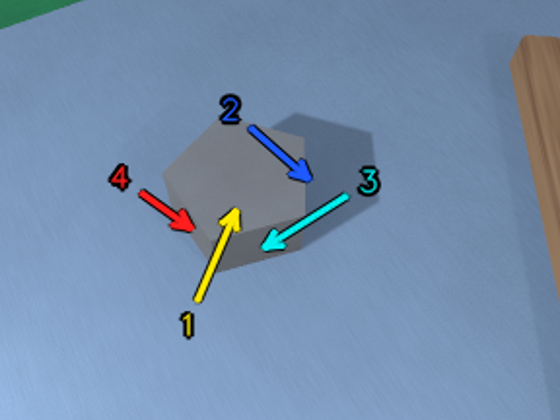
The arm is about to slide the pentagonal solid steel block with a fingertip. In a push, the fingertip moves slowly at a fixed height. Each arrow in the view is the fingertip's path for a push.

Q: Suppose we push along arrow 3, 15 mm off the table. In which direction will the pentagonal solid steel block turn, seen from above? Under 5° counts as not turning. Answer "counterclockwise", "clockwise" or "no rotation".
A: clockwise
